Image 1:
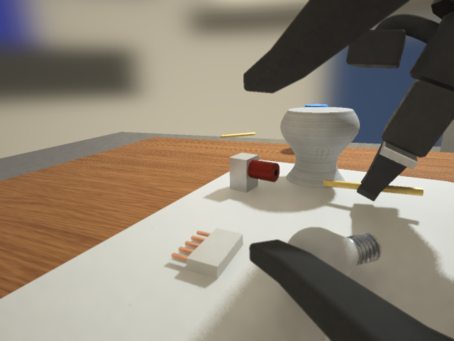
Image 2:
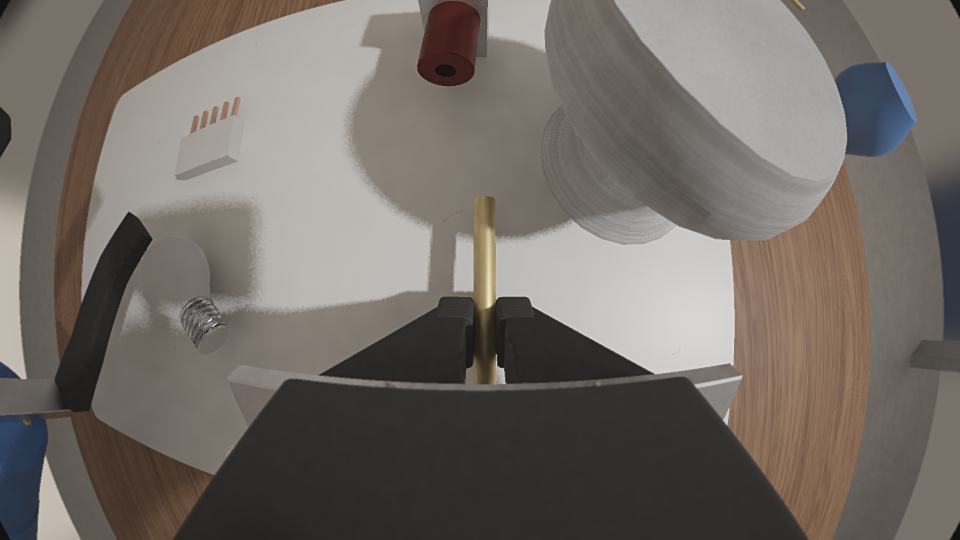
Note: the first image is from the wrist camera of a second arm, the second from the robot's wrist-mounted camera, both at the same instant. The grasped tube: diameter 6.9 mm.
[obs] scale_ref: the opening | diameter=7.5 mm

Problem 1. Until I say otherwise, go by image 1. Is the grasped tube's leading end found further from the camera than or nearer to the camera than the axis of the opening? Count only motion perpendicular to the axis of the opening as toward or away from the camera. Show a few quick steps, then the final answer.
Image 1: leading end at (324, 183), opening at (275, 172)
Image 2: leading end at (484, 199), opening at (445, 70)
Let g be the gap along the axis, d the offset away from image 1's camera, and s the offset downward in image 1
s ≈ 2.0 mm
In image 1 it looks 48.8 mm out along the axis: 0.91 g + 0.41 d = 48.8
In image 2 it looks 18.1 mm across the axis (right is positive): 0.99 d - 0.16 s = 18.1
Solving: g = 45.2 mm, d = 18.6 mm
Answer: further

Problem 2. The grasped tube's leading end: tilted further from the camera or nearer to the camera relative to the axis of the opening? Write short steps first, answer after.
If it were straight, the grasped tube would be seen about 75° from end-on
It's seen about 78° from end-on
Its back end leans 78 - 75 = 3° further from the camera, so its leading end points nearer to the camera
Answer: nearer
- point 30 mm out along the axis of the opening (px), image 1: (303, 177)
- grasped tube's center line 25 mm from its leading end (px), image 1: (351, 185)
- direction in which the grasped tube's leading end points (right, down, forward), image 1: [-0.85, -0.07, 0.52]
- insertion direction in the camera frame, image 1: [-0.81, -0.15, 0.56]
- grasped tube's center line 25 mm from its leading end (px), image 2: (484, 276)
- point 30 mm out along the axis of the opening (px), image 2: (434, 144)
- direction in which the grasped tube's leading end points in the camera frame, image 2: [0.00, -0.99, 0.15]
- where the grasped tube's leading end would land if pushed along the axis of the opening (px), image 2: (493, 85)
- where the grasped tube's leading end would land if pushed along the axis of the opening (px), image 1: (282, 175)
